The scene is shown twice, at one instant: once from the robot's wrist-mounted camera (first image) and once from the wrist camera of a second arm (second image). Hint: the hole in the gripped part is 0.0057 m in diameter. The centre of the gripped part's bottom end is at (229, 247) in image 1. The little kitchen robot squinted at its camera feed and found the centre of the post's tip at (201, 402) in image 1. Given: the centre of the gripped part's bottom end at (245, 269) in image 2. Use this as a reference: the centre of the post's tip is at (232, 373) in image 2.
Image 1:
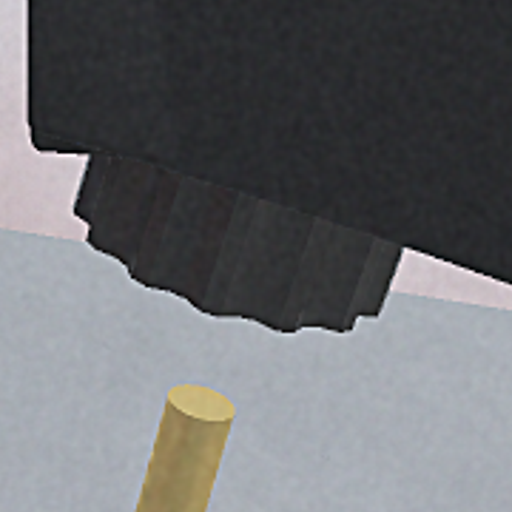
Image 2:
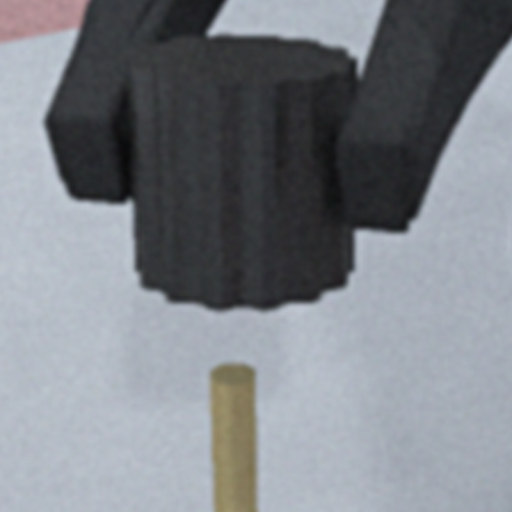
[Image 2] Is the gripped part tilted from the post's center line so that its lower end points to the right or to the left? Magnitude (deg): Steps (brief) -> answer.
Lower end at (245, 269)
20 mm back along its center line: (244, 94)
If it were straight, that would be at (242, 96)
The difference has a component of 1.6 px to the right
At about 9.53 px/mm, that's 1.6 / 9.53 = 0.2 mm
Its tail end leans asin(0.2 / 20) = 1° that way, so its lower end points to the left
Answer: left, 1°
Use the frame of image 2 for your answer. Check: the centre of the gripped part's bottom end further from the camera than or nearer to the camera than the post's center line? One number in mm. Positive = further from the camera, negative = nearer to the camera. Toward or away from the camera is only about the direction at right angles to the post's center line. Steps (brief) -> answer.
Image 2: lower end at (245, 269), post at (232, 373)
Image 1: lower end at (229, 247), post at (201, 402)
Let g be the gap along the axis, d the offset away from image 2's camera, and s the offset to the right in image 2
s ≈ 1.8 mm
In image 2 it looks 11.5 mm out along the axis: 0.88 g + 0.48 d = 11.5
In image 1 it looks -1.2 mm across the axis (right is positive): 0.92 d - 0.39 s = -1.2
Solving: g = 13.4 mm, d = -0.5 mm
Answer: -0.5
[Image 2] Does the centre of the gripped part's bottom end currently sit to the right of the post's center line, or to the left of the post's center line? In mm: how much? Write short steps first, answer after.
Lower end at (245, 269), post at (232, 373)
Gap along the axis ≈ 13.5 mm
Pushed straight on, it lands at (248, 375)
Its miss has a component of 15.4 px to the right
Scale that way ≈ 8.72 px/mm
Offset = 15.4 / 8.72 = 1.8 mm
Answer: right, 1.8 mm
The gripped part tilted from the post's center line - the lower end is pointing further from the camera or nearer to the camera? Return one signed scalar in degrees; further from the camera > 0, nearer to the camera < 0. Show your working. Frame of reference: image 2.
Lower end at (245, 269)
20 mm back along its center line: (244, 94)
If it were straight, that would be at (242, 96)
The difference has a component of 2.9 px further from the camera
At about 2.79 px/mm, that's 2.9 / 2.79 = 1.0 mm
Its tail end leans asin(1.0 / 20) = 3° that way, so its lower end points nearer to the camera
Answer: -3
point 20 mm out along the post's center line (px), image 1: (269, 166)
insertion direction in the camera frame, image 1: [-0.25, 0.93, 0.26]
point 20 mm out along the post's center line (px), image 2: (228, 213)
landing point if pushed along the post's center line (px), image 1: (184, 406)
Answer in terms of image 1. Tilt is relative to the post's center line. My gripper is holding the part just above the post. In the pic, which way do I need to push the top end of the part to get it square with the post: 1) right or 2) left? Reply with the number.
2
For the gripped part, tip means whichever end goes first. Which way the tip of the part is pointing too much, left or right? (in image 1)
It points too much to the left.
